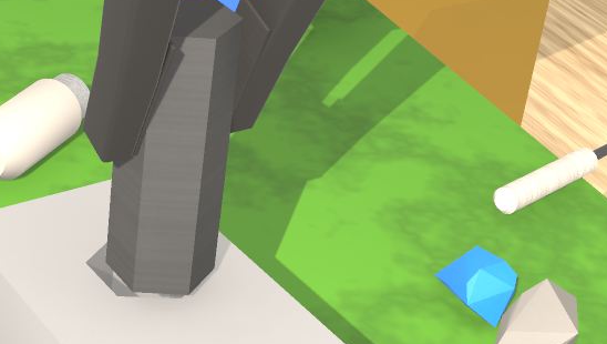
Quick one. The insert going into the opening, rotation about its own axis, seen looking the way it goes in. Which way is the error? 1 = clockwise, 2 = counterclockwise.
1

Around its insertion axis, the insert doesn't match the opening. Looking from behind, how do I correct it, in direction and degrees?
Counter-clockwise by 2°

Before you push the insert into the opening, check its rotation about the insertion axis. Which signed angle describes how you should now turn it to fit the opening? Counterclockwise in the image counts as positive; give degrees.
+2°

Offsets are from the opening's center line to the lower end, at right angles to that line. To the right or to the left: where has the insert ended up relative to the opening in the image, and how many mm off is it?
To the right, 3.0 mm

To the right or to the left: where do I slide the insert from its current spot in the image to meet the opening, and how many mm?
To the left, 3.0 mm

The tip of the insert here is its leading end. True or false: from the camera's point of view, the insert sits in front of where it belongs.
True

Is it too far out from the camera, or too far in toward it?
Too far in toward the camera, 4.4 mm.
